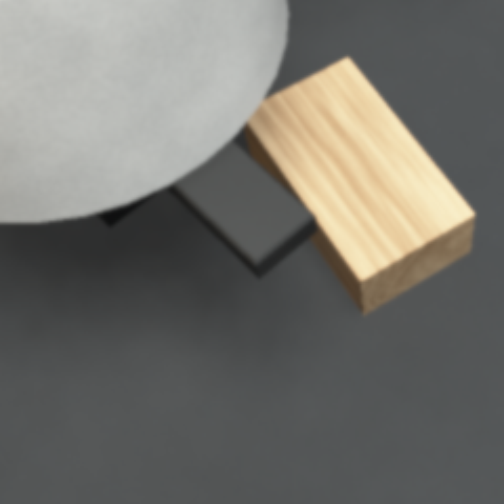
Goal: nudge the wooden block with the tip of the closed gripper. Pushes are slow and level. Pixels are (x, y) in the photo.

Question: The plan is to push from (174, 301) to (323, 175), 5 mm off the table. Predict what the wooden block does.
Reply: It slides, and turns clockwise by about 25° (seen from above).
